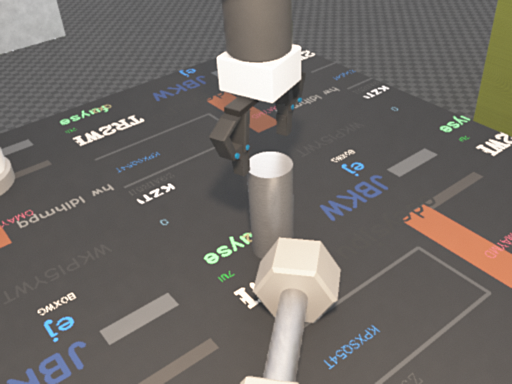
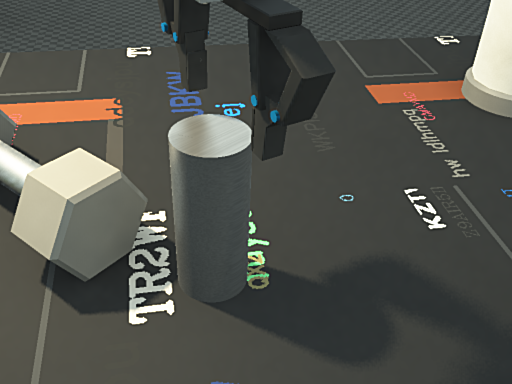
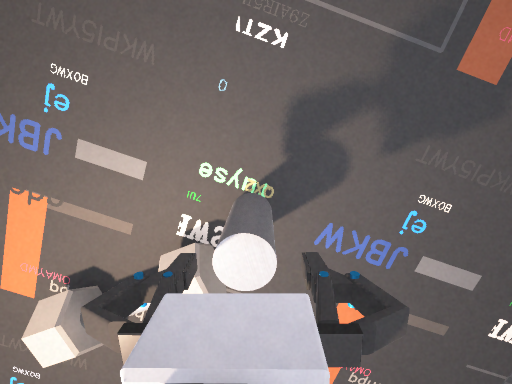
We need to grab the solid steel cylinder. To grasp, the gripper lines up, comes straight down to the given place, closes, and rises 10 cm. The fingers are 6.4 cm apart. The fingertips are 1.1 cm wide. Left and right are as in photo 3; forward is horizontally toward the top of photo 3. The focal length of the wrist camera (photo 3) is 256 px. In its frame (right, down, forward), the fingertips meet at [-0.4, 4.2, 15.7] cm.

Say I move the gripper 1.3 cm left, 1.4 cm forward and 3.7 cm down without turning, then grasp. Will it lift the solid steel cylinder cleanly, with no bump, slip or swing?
No

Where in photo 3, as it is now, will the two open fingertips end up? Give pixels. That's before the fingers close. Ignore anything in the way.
[191, 218] and [277, 217]

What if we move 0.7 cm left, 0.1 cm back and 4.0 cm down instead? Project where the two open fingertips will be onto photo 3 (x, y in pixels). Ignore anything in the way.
[200, 234] and [283, 234]

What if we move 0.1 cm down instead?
[197, 260] and [301, 259]
